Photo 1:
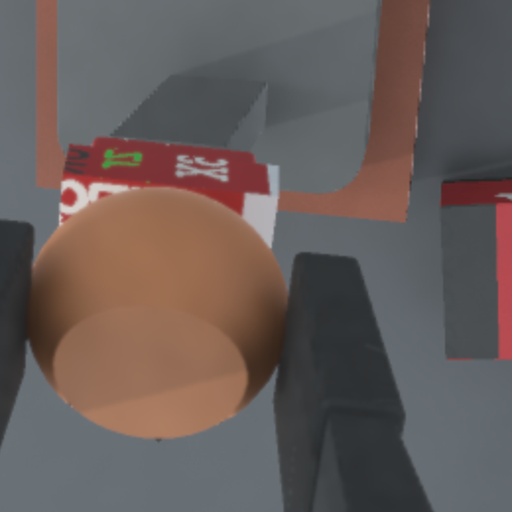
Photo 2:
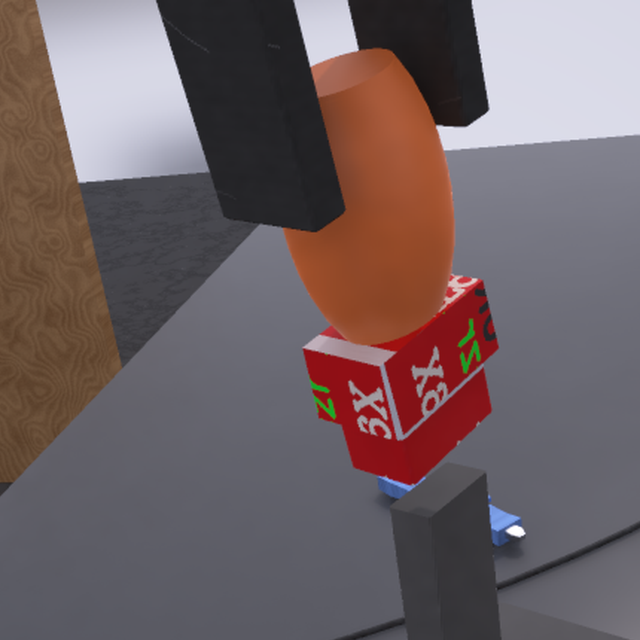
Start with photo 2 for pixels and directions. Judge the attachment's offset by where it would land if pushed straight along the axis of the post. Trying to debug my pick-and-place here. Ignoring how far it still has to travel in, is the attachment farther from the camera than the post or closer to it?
Closer
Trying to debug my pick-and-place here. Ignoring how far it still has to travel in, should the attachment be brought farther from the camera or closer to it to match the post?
Farther
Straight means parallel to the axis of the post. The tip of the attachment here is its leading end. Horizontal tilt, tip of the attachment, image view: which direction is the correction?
Left
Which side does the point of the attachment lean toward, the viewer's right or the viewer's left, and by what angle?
The viewer's right, 5.5°
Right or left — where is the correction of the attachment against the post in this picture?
Right
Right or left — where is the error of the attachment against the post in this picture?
Left
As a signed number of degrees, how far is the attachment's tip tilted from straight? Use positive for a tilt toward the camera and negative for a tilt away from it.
-8.6°
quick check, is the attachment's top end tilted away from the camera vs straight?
no
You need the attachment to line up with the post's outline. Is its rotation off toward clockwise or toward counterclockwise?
It's off toward clockwise.
